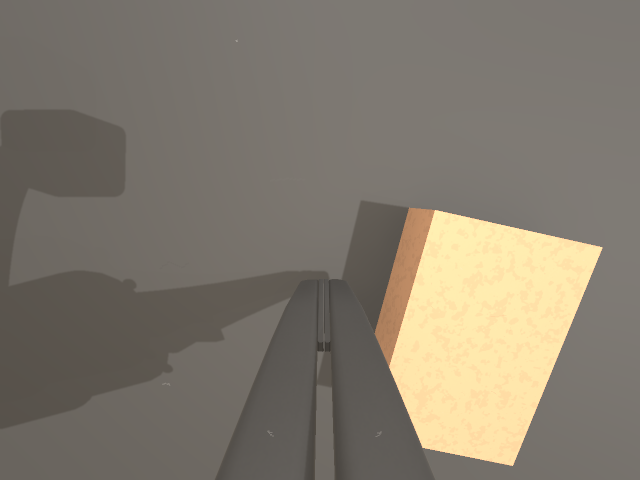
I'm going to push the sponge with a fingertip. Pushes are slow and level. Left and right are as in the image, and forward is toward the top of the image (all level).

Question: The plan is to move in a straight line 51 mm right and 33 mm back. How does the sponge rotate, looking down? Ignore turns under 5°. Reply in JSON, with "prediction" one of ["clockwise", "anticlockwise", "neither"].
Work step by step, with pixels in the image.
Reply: The push goes from [323, 283] to [433, 352].
In the image, it goes mostly right.
The center of mass is at [458, 330]. Projected to the push's height, it's at [452, 325].
The push's line passes below the center of mass.
Pushing right, below the center of mass, turns it counterclockwise.
Answer: {"prediction": "anticlockwise"}
